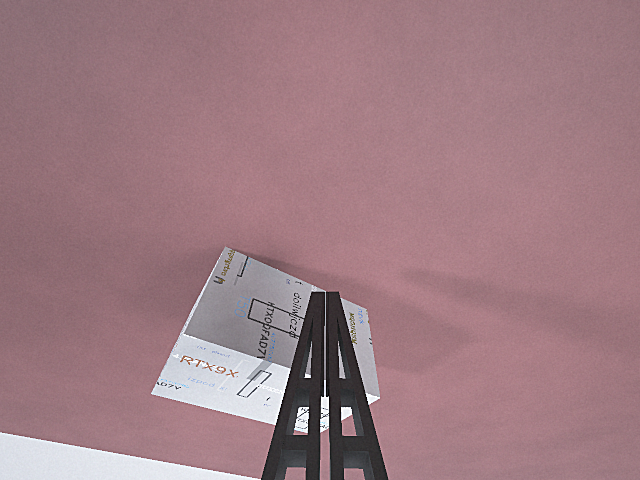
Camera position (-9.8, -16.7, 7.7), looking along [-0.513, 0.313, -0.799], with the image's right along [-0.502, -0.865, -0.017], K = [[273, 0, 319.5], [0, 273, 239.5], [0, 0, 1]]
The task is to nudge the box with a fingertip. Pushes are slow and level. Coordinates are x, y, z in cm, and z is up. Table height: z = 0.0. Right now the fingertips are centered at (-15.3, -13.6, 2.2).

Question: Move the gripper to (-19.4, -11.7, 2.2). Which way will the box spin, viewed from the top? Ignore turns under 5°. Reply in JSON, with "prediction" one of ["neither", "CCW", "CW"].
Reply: {"prediction": "CW"}

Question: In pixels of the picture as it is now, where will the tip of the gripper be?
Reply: (334, 373)
